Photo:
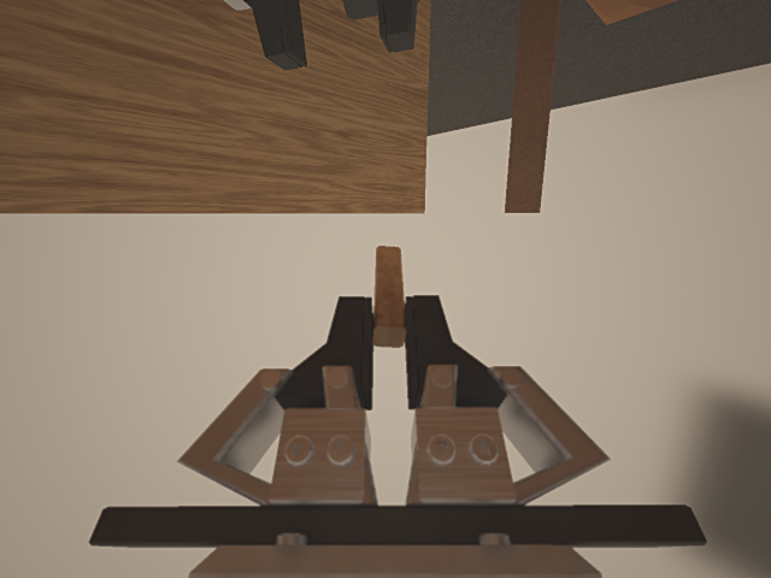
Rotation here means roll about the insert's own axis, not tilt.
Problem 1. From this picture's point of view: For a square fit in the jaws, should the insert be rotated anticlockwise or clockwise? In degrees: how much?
Anticlockwise, 5.7 degrees
